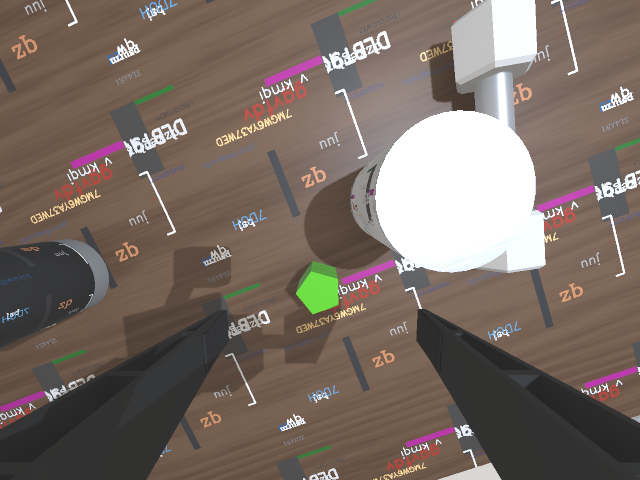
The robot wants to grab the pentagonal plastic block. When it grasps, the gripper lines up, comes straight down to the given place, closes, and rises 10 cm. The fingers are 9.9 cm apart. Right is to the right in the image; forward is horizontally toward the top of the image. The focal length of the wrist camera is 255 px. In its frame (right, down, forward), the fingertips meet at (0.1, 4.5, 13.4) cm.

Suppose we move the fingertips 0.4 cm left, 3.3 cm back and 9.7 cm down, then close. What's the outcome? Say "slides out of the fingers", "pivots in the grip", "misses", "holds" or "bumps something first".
slides out of the fingers
